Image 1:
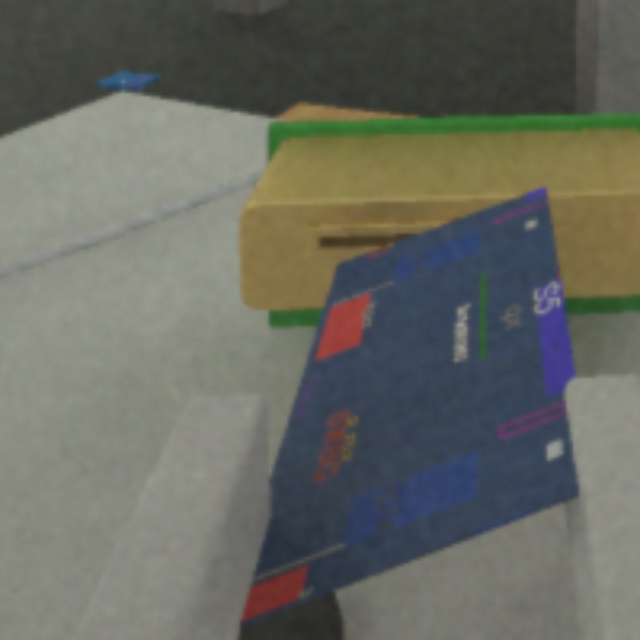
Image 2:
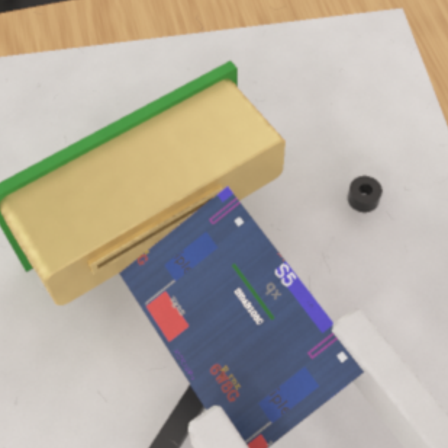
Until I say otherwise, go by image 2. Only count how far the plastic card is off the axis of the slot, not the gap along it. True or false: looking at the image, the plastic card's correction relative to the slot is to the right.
False
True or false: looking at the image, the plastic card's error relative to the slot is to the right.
True
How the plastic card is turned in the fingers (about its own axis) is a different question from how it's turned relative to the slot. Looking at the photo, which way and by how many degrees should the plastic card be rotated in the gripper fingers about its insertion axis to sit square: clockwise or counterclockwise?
clockwise, 20°
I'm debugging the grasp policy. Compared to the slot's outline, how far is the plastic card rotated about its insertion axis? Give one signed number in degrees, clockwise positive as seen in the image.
-20°
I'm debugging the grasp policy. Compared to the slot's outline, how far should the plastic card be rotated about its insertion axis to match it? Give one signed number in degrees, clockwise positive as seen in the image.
20°
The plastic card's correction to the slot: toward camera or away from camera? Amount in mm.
Away from camera, 5.9 mm.
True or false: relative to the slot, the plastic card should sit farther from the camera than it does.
True
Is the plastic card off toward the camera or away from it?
toward
